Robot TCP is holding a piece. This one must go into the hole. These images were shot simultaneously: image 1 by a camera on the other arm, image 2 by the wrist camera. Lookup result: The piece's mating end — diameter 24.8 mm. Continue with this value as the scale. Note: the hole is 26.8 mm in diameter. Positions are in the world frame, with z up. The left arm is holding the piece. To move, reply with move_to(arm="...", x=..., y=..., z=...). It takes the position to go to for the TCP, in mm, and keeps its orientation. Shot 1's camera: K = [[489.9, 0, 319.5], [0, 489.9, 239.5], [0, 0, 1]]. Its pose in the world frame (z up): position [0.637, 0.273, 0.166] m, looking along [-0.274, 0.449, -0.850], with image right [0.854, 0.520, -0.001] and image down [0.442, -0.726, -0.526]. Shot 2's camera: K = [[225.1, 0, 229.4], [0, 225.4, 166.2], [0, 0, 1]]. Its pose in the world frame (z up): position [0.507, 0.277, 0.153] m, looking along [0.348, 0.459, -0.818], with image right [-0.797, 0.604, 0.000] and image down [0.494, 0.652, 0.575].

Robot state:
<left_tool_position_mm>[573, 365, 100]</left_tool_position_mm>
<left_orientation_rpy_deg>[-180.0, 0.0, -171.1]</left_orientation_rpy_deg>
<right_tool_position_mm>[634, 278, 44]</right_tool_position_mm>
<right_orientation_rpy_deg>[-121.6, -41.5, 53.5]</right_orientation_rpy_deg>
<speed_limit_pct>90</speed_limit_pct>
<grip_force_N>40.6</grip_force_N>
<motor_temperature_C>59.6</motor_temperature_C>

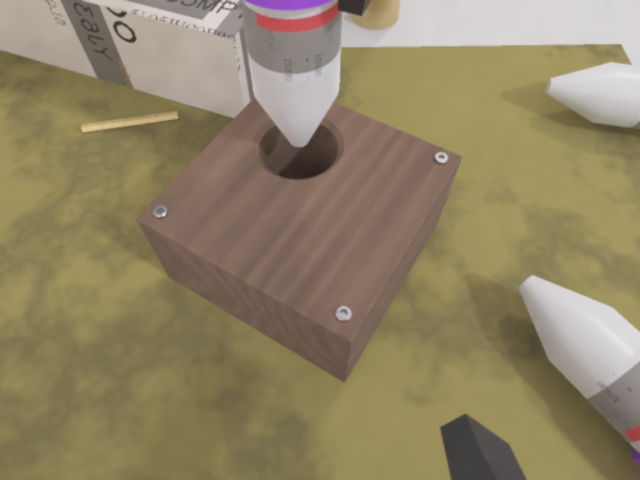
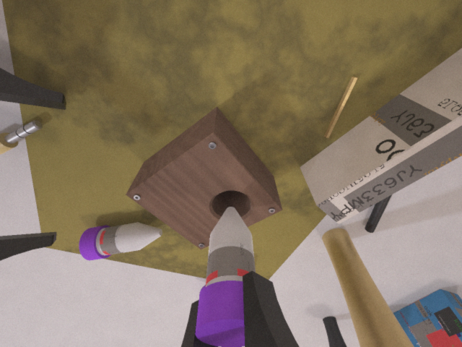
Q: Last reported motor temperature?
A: 59.6 C
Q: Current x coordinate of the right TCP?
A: 634 mm
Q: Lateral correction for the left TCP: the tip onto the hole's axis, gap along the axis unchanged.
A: move_to(arm="left", x=573, y=365, z=100)
